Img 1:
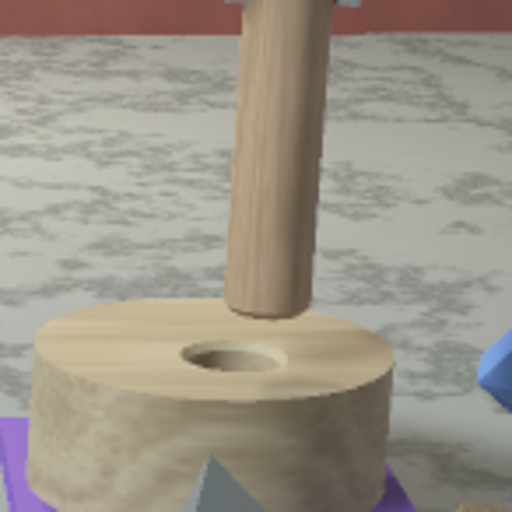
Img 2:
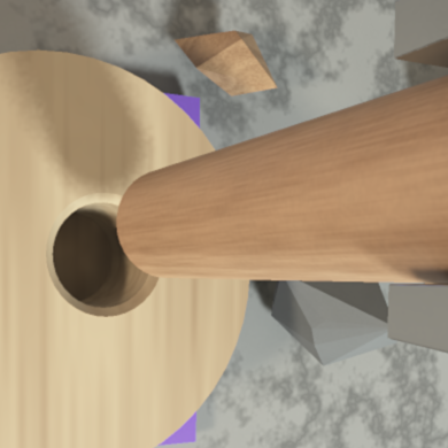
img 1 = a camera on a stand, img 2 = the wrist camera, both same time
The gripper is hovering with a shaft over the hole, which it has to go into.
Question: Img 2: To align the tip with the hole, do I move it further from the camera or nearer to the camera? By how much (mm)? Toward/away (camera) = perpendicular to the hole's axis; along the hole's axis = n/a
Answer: 8.2 mm nearer
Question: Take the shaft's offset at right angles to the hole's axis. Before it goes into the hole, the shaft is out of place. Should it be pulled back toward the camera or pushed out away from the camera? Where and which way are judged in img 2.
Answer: Pulled back
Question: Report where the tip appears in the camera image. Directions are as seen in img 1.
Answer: (266, 310)
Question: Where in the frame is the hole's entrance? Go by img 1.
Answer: (234, 356)
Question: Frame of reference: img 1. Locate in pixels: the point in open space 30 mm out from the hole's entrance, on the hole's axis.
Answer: (242, 245)
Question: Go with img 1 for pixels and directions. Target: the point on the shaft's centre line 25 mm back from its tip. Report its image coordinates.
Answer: (273, 216)
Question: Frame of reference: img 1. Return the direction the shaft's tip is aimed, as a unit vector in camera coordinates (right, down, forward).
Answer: [-0.09, 0.99, 0.15]
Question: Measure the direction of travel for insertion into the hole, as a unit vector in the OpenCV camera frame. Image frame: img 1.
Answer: [-0.09, 0.99, 0.15]
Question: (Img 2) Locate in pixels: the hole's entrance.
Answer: (106, 255)
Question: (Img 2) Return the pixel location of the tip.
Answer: (163, 224)
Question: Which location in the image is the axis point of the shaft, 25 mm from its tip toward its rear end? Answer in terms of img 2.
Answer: (219, 216)
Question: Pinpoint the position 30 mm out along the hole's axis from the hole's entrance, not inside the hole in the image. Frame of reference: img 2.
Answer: (159, 251)
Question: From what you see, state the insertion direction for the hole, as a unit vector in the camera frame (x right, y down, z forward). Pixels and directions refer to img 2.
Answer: [-0.42, -0.06, 0.90]
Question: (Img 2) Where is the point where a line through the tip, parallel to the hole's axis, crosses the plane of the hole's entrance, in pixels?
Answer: (137, 228)
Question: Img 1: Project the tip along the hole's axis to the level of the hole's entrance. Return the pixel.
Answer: (262, 364)
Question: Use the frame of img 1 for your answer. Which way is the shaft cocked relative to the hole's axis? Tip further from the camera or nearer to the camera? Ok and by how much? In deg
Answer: 0°
